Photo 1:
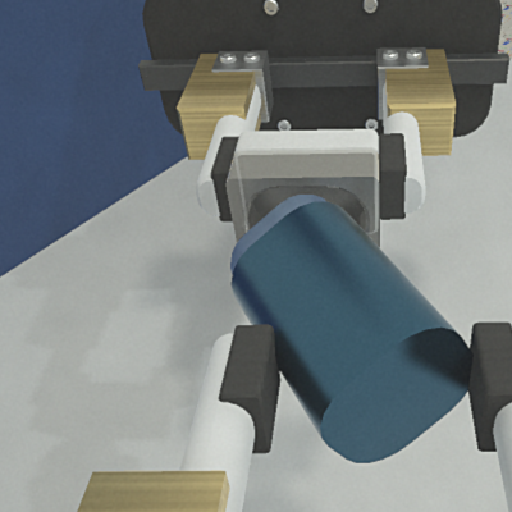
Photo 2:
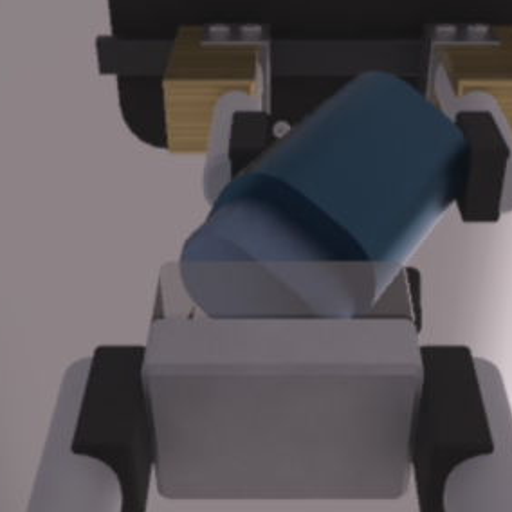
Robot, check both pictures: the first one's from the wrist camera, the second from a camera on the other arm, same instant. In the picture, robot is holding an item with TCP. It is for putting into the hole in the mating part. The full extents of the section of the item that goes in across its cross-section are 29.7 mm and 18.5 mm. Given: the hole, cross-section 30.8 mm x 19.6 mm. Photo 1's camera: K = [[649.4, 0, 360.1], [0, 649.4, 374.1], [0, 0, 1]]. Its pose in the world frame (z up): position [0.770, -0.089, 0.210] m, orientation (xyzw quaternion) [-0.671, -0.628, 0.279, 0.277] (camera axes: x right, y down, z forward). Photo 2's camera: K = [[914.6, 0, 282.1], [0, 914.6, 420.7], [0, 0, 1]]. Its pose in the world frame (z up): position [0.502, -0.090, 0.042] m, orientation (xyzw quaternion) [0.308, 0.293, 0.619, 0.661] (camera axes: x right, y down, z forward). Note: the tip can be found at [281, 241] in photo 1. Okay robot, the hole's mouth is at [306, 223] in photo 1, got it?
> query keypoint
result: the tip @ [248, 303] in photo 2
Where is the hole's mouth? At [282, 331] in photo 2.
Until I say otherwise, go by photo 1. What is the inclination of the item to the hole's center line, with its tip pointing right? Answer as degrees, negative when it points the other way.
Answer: -28
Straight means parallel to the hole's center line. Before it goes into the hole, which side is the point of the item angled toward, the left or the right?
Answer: It's angled toward the left.
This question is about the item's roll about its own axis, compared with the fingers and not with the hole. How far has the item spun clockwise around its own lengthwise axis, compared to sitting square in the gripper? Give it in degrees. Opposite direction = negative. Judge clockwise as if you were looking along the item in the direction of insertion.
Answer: -28
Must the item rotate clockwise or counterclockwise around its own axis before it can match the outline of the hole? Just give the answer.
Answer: clockwise
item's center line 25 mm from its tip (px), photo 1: [325, 299]
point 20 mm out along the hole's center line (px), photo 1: [300, 272]
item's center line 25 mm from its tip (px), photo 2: [316, 232]
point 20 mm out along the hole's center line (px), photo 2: [282, 262]
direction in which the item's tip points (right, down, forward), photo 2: [-0.47, 0.61, -0.64]
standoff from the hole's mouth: 0.0079 m
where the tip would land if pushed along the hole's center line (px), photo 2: [247, 332]
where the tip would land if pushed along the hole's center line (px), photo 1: [284, 223]
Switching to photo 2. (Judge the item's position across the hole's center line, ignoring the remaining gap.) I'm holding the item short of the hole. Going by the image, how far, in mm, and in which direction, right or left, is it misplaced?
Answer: 5.6 mm, left
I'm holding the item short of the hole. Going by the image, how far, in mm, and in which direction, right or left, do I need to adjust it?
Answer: 5.6 mm, right
